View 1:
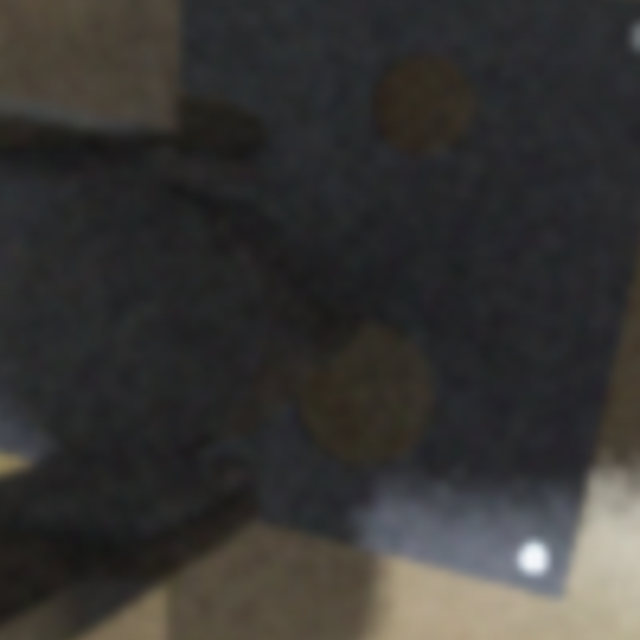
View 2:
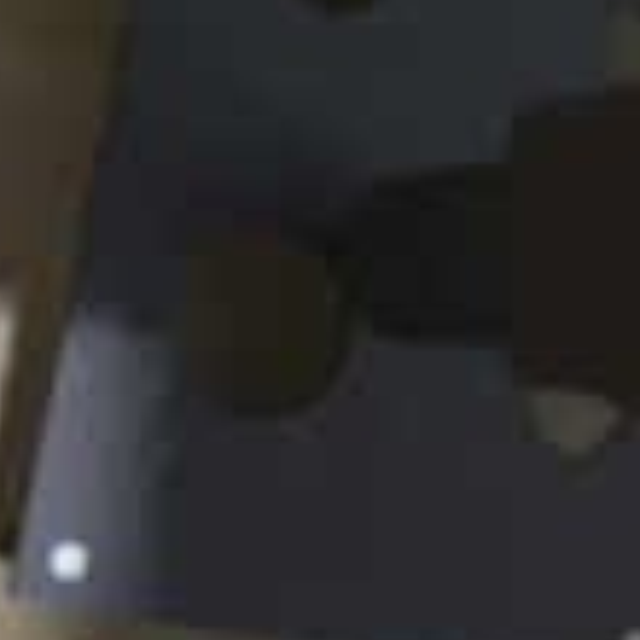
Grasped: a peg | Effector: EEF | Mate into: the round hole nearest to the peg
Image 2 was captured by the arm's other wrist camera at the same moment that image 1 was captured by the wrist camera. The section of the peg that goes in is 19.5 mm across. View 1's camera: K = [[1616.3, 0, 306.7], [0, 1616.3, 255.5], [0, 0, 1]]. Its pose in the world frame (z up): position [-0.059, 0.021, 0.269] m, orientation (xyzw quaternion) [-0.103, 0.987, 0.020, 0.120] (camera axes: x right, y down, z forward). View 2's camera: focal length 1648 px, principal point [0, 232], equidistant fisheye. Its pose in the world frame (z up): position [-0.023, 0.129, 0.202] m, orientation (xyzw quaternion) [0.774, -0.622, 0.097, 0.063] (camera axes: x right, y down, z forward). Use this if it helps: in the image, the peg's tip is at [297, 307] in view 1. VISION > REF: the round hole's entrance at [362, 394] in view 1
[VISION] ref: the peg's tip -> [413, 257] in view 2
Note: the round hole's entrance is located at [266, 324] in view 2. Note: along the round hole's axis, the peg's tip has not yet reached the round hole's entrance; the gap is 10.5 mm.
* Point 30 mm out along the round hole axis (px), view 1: [316, 415]
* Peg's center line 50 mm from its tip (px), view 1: [190, 317]
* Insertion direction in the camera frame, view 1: [0.24, -0.01, 0.97]
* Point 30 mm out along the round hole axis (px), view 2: [380, 332]
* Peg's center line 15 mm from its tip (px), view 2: [481, 255]
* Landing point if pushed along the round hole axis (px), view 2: [372, 258]
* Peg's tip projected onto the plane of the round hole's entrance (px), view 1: [313, 304]
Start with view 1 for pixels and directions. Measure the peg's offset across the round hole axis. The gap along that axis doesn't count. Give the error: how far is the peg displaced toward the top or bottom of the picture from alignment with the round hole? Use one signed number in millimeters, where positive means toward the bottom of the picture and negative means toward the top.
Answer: -13.8 mm
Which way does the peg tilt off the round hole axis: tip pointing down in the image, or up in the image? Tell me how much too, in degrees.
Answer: Down, 1 degree
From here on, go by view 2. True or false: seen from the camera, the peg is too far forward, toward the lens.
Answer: False
